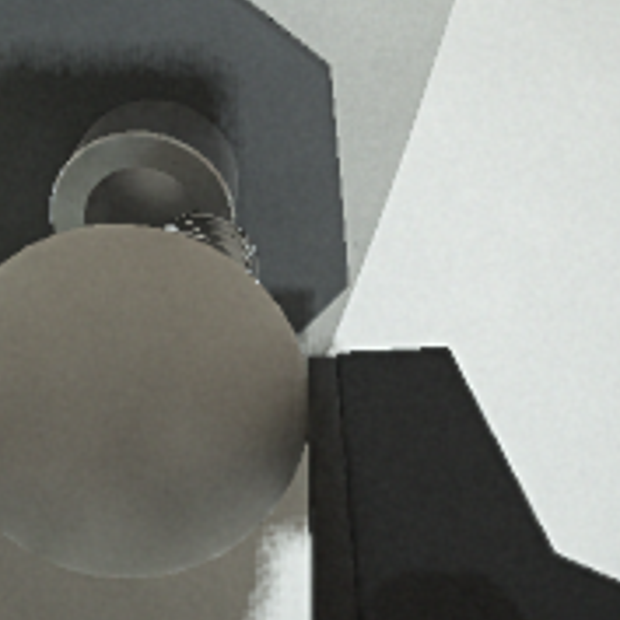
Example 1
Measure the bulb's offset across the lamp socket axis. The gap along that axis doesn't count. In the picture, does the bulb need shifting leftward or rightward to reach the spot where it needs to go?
It needs shifting leftward.
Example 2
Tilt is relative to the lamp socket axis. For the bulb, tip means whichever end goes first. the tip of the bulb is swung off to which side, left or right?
right
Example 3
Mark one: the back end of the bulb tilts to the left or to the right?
left
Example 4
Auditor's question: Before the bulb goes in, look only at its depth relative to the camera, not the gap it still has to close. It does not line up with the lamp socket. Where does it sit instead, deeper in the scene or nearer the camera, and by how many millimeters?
Deeper in the scene, 1.6 mm
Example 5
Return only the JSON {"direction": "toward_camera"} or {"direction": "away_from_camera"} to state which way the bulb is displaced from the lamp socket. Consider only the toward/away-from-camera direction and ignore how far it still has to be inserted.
{"direction": "away_from_camera"}
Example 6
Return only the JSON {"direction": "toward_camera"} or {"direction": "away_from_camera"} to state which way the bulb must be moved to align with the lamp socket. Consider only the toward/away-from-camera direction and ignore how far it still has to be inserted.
{"direction": "toward_camera"}
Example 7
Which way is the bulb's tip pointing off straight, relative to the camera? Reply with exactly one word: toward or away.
away
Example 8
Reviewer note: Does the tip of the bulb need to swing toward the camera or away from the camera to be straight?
The tip needs to swing 3° toward the camera.
